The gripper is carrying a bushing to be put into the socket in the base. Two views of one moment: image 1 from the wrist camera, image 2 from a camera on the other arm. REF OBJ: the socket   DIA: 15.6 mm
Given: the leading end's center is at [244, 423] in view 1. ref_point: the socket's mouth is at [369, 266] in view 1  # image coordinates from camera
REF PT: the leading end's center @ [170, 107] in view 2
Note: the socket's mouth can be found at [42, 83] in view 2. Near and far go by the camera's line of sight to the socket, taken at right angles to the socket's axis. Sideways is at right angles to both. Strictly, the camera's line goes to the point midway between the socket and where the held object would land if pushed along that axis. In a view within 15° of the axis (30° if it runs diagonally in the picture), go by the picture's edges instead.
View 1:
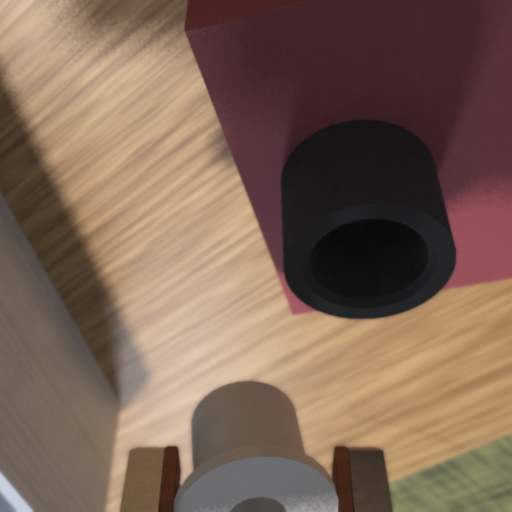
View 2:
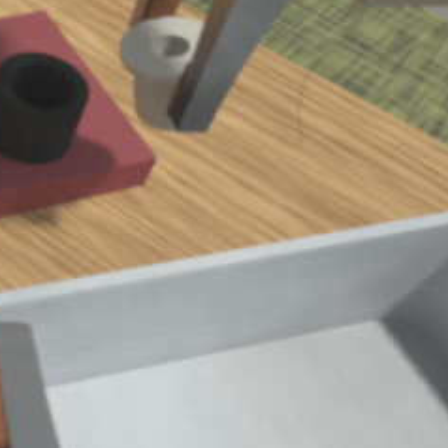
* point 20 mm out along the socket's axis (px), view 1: [387, 398]
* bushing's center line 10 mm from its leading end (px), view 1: [251, 475]
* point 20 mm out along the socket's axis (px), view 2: [63, 19]
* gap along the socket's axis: 9 mm
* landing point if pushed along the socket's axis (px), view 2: [157, 136]
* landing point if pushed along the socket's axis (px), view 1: [244, 368]

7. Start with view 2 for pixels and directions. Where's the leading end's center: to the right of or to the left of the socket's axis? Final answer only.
right

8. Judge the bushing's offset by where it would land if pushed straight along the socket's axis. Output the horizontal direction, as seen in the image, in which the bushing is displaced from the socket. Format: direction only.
right

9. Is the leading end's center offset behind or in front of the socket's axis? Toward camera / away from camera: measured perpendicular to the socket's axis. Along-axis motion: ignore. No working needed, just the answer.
in front

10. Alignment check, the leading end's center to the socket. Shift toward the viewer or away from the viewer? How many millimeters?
3 mm away
